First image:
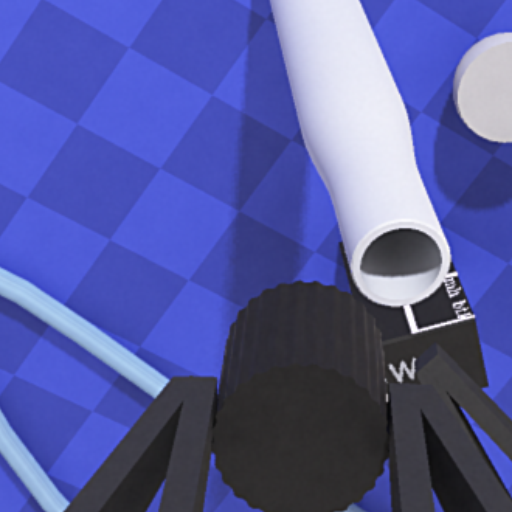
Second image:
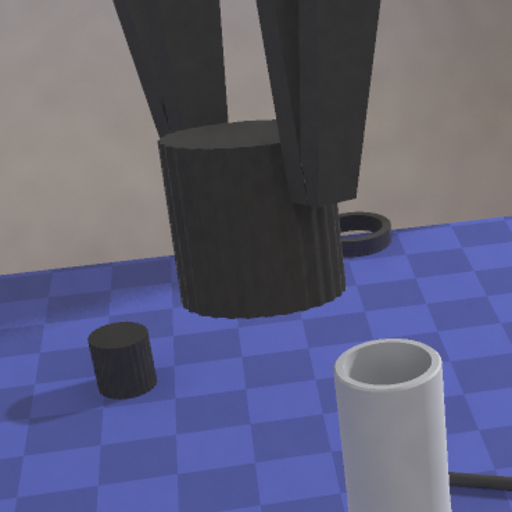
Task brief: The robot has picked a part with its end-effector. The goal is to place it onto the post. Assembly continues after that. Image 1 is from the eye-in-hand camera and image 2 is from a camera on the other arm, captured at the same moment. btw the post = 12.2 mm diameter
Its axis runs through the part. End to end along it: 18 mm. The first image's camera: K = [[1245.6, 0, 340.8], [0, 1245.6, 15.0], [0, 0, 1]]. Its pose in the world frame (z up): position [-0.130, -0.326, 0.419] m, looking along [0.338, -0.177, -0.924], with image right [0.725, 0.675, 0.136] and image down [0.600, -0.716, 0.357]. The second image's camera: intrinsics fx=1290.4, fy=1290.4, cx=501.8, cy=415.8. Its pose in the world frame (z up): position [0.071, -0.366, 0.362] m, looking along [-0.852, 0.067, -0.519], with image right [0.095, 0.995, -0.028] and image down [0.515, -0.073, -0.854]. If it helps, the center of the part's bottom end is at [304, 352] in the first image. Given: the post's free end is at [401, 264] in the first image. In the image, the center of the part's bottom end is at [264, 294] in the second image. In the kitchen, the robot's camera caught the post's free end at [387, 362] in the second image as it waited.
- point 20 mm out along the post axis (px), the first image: [435, 367]
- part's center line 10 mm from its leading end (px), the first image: [302, 400]
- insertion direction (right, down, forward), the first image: [-0.14, -0.36, 0.92]
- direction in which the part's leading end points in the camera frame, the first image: [-0.01, -0.26, 0.97]
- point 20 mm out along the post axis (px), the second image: [373, 194]
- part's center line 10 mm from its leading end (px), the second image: [253, 205]
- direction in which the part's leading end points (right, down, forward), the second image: [0.05, 0.93, 0.37]
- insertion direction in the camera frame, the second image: [0.03, 0.85, 0.52]
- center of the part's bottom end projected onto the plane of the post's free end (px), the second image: [272, 350]
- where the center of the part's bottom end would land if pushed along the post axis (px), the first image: [297, 316]

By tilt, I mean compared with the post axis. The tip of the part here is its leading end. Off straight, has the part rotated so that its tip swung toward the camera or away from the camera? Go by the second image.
Toward the camera

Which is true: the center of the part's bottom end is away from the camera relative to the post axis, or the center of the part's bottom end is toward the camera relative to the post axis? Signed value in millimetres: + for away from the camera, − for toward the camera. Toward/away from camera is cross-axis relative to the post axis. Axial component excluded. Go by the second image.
+5.8

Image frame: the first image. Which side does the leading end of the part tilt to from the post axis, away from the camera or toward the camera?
away

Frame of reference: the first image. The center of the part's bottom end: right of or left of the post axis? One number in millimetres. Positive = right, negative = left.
-13.5

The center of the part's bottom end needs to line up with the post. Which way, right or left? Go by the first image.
right

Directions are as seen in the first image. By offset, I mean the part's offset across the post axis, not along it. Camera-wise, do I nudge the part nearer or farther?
nearer

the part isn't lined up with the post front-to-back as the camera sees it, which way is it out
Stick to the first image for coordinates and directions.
back, away from the camera
